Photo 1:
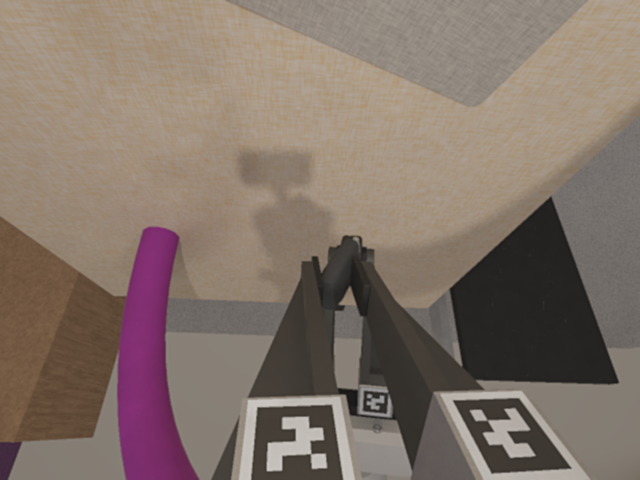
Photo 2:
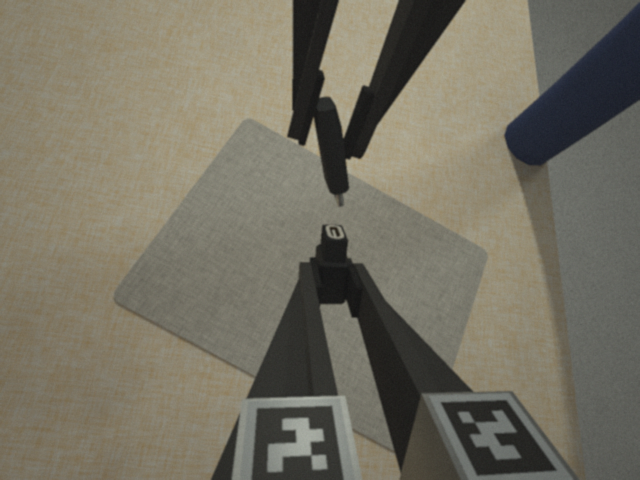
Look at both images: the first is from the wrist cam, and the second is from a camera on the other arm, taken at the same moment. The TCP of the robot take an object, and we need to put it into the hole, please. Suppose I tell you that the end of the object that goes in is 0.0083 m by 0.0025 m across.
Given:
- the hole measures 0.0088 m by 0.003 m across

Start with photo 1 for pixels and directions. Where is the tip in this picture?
[356, 245]
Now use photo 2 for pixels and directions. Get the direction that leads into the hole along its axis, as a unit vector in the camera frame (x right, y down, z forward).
[-0.08, 0.91, 0.42]
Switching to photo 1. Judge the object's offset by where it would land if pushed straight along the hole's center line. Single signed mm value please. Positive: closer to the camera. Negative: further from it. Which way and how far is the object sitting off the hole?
11
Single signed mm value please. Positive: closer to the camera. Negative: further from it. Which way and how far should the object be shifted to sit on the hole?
-11
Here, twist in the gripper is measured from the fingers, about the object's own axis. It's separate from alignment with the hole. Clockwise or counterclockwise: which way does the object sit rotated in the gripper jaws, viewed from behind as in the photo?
Counterclockwise
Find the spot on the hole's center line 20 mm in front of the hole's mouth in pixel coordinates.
[348, 282]
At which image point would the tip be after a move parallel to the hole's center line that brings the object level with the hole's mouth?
[356, 241]
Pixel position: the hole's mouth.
[349, 265]
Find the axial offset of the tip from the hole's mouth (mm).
7
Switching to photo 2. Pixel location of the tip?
[339, 200]
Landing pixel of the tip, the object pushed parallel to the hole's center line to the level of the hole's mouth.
[337, 219]
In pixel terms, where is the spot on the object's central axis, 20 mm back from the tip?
[331, 148]
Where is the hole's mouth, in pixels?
[334, 231]
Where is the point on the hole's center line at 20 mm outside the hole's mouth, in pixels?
[340, 171]
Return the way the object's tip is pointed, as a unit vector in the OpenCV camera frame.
[0.16, 0.74, 0.66]
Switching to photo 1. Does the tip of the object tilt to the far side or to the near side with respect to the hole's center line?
Near side
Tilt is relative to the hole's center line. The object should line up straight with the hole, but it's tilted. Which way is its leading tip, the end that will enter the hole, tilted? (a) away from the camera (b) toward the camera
b
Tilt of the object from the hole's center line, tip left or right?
Right
